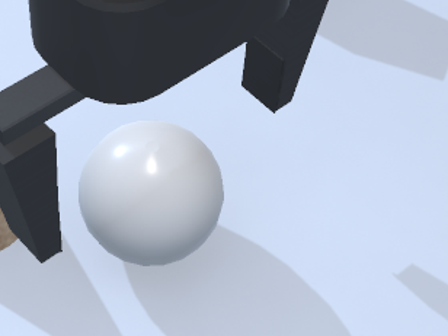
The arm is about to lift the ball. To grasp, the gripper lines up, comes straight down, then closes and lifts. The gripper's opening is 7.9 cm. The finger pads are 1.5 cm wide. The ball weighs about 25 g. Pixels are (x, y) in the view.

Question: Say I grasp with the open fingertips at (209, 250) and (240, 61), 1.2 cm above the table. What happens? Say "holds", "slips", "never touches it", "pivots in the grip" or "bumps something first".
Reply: bumps something first
